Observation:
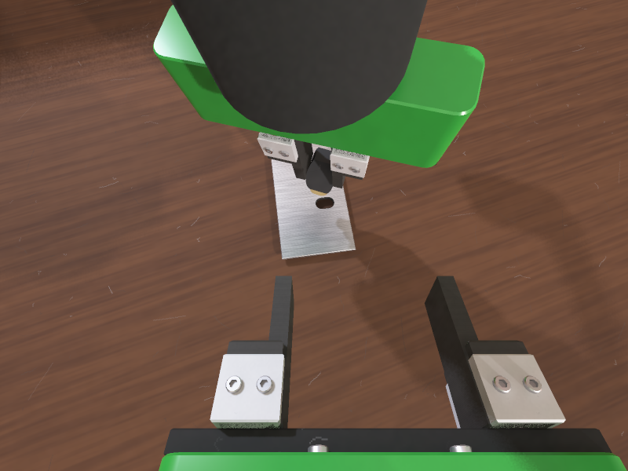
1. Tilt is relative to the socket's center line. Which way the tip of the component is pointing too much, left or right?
It points too much to the left.

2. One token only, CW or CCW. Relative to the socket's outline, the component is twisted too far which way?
CW

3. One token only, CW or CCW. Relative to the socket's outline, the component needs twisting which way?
CCW

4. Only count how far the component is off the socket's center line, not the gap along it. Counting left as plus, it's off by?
5 mm

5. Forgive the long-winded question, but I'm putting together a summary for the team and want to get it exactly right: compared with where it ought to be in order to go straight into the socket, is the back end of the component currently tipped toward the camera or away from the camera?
Away

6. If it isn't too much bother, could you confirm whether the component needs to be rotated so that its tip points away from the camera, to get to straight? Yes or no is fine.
Yes

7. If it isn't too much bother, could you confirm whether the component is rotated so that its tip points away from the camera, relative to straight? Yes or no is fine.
No

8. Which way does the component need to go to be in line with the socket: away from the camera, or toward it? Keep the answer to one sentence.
It needs to go away from the camera.

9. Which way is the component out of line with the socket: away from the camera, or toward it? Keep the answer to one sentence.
It is out of line toward the camera.
